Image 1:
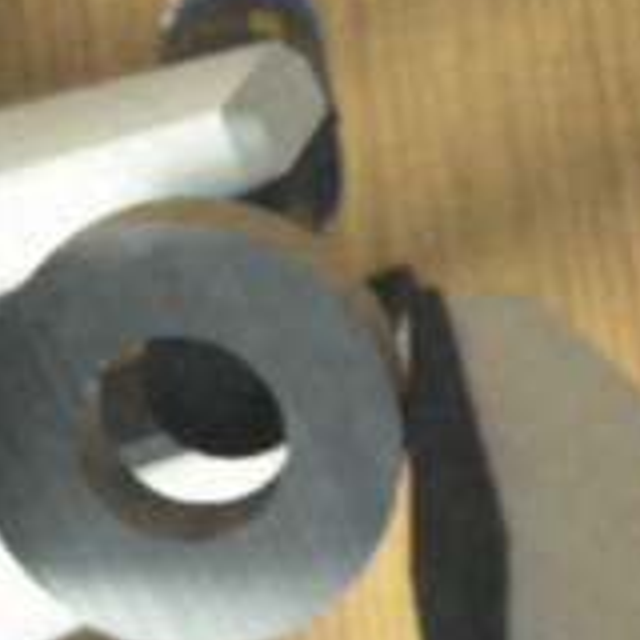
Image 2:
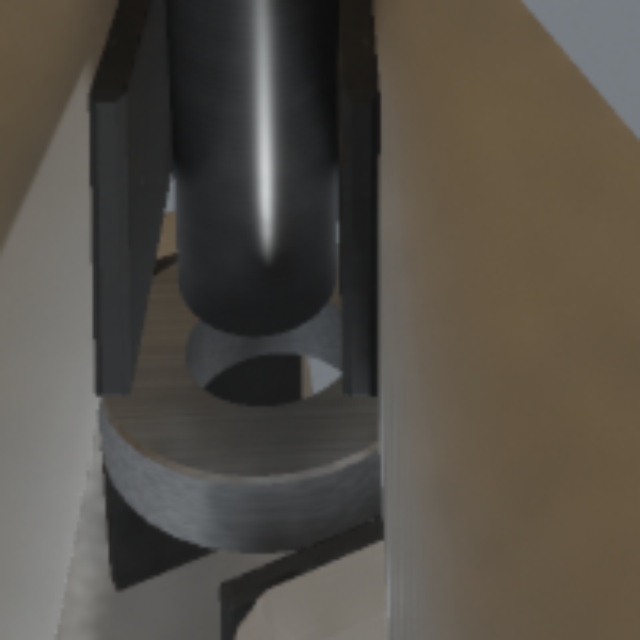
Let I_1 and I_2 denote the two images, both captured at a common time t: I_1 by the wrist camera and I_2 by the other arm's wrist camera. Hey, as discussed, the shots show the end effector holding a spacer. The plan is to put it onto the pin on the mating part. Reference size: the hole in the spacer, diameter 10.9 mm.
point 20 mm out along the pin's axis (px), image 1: (227, 526)

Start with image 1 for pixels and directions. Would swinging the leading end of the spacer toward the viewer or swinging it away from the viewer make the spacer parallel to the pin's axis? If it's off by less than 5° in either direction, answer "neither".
neither
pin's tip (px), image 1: (232, 372)
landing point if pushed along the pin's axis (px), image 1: (201, 372)

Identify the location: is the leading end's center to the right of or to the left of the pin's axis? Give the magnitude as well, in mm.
1.7 mm left

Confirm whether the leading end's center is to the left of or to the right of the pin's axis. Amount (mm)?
1.7 mm left
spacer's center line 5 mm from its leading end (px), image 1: (180, 438)
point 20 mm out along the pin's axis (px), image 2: (262, 492)
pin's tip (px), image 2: (257, 273)
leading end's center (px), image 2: (269, 344)
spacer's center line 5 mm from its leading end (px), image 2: (274, 409)
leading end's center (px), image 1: (199, 402)
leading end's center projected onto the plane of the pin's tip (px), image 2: (268, 292)
